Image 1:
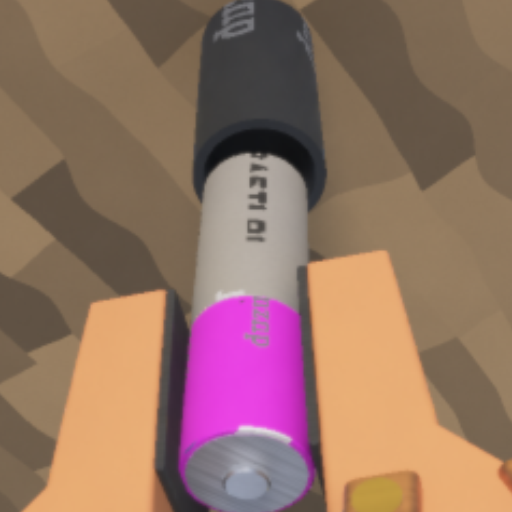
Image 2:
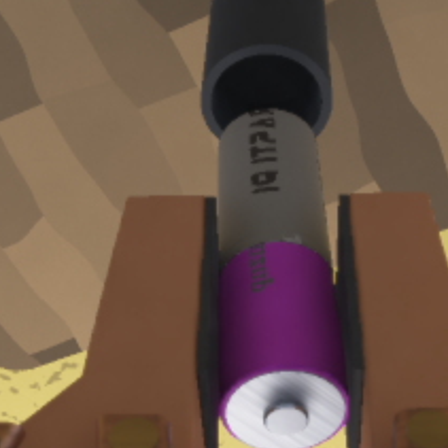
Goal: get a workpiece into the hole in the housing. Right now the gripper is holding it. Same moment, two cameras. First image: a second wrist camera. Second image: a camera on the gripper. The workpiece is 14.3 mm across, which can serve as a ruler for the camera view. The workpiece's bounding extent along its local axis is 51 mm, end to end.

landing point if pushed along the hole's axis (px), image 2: [267, 118]
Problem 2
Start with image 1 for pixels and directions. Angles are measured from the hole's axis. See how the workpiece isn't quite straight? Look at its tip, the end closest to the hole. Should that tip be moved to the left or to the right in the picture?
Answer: Left
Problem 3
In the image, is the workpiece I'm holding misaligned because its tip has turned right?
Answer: Yes
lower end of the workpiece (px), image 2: [267, 149]
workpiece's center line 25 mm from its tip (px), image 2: [274, 262]
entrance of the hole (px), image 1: [259, 176]
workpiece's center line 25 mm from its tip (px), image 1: [250, 315]
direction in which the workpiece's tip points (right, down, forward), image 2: [-0.14, -0.64, 0.75]
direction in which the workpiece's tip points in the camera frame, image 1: [-0.07, -0.68, 0.73]
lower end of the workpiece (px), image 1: [255, 195]
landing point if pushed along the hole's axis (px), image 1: [254, 161]
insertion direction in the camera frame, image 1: [-0.11, -0.68, 0.73]
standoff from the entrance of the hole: 8.4 mm
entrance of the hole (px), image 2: [266, 102]
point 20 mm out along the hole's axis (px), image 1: [261, 262]
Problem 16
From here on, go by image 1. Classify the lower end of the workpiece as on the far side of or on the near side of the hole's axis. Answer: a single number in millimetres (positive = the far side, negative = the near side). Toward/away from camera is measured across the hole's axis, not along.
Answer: -2.7
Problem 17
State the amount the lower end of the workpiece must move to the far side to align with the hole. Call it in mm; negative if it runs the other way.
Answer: 2.7
